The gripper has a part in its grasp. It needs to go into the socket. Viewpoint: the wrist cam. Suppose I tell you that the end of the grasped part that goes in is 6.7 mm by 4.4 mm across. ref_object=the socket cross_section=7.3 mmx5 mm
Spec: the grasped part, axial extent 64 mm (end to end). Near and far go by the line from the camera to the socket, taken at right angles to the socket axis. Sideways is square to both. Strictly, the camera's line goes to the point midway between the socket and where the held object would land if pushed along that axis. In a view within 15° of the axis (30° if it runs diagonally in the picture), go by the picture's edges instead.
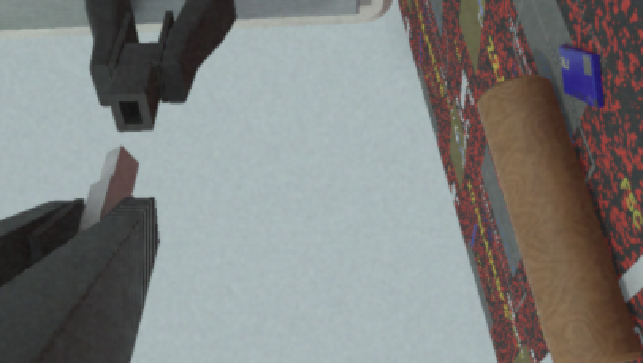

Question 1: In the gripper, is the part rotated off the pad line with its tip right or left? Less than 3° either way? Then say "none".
none
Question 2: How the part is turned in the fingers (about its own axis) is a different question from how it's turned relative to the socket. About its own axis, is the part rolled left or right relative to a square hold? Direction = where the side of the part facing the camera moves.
left
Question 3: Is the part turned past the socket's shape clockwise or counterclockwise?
counterclockwise
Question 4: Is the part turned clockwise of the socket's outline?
No.
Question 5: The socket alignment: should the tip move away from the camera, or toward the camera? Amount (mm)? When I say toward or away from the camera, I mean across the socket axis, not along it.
toward, 0.6 mm
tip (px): (123, 157)
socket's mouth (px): (131, 113)
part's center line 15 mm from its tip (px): (112, 200)
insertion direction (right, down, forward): [-0.02, -0.69, 0.73]
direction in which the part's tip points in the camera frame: [-0.02, -0.69, 0.73]
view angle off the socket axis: 38°
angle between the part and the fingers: 29°
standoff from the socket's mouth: 16.5 mm
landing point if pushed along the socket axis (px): (134, 115)
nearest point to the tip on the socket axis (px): (119, 154)
